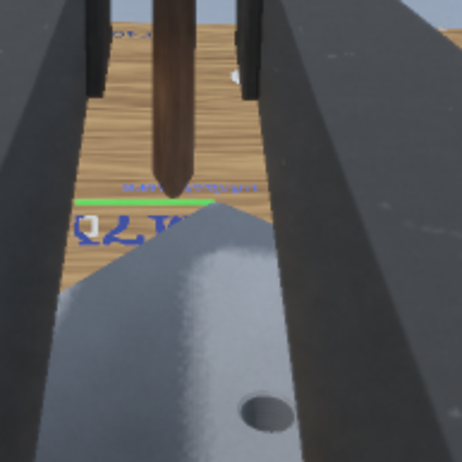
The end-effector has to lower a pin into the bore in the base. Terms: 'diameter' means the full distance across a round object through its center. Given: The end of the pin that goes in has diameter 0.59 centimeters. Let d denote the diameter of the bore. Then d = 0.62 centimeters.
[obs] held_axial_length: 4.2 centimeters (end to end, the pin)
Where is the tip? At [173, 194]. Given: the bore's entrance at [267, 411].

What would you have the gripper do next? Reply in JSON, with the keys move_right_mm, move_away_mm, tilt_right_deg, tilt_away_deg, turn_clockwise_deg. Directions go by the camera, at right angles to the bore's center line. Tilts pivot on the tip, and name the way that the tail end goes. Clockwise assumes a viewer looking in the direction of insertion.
{"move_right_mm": 13.8, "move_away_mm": -31.2, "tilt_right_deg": 2, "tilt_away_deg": 1, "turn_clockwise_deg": 0}
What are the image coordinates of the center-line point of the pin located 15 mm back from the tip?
[173, 97]
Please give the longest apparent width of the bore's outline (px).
54
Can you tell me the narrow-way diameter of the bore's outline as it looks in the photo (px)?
36
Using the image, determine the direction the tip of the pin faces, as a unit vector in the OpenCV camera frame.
[-0.01, 0.96, 0.29]
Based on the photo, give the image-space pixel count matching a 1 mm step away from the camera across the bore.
6.0
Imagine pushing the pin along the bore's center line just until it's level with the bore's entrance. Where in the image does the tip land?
[170, 255]
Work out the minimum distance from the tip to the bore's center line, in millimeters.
34.1
